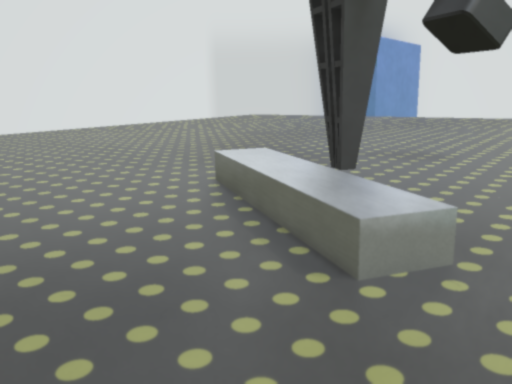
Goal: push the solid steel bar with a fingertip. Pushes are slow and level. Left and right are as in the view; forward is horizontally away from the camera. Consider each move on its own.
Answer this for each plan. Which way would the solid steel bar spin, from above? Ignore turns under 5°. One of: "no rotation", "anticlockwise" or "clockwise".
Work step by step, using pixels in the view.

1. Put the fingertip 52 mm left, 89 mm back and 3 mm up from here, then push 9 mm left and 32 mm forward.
Center of mass: (293, 188)
Path: (255, 200) to (237, 184)
Looking along the push, its line passes 21 mm left of the center of mass.
The fingertip meets that side 86° from head-on, so it slides along it, and the force ends up near the center of mass.
Answer: no rotation

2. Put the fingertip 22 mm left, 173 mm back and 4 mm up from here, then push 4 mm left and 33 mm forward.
Center of mass: (293, 188)
Path: (393, 283) to (344, 236)
The line of the push goes through the center of mass.
That leaves almost no lever to turn it.
Answer: no rotation

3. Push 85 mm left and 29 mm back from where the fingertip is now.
Center of mass: (293, 188)
Path: (343, 168) to (192, 180)
Looking along the push, its line passes 55 mm right of the center of mass.
Pushing on the right turns it counterclockwise.
Answer: anticlockwise

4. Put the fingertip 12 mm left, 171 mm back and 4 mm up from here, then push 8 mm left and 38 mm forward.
Center of mass: (293, 188)
Path: (434, 275) to (359, 226)
Looking along the push, its line passes 1 mm right of the center of mass.
That leaves almost no lever to turn it.
Answer: no rotation

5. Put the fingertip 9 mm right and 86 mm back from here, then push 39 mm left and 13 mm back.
Center of mass: (293, 188)
Path: (406, 201) to (314, 211)
Looking along the push, its line passes 29 mm left of the center of mass.
Pushing on the left turns it clockwise.
Answer: clockwise

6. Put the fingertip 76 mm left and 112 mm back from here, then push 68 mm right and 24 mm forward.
Center of mass: (293, 188)
Path: (185, 223) to (365, 204)
Looking along the push, its line passes 27 mm right of the center of mass.
Pushing on the right turns it counterclockwise.
Answer: anticlockwise

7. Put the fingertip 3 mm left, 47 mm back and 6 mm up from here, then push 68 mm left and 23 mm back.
Center of mass: (293, 188)
Path: (354, 172) to (209, 184)
Looking along the push, its line passes 12 mm right of the center of mass.
Pushing on the right turns it counterclockwise.
Answer: anticlockwise

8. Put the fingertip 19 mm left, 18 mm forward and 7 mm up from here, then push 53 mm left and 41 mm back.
Center of mass: (293, 188)
Path: (307, 153) to (216, 165)
Looking along the push, its line passes 60 mm right of the center of mass.
Pushing on the right turns it counterclockwise.
Answer: anticlockwise
